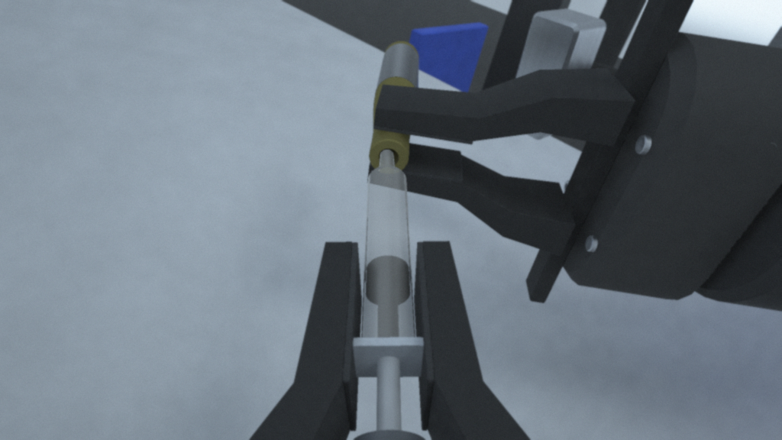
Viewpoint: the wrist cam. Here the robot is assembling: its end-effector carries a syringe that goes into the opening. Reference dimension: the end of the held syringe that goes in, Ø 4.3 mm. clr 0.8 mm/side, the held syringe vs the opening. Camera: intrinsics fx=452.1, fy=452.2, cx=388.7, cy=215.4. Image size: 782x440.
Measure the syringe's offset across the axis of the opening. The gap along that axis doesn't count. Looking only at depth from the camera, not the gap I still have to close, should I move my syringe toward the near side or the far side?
Toward the far side.
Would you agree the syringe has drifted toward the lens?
Yes
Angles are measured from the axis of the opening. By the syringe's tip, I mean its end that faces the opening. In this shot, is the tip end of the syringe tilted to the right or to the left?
It's tilted to the left.
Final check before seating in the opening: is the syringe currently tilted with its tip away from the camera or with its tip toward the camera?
It is tilted with its tip 6° toward the camera.
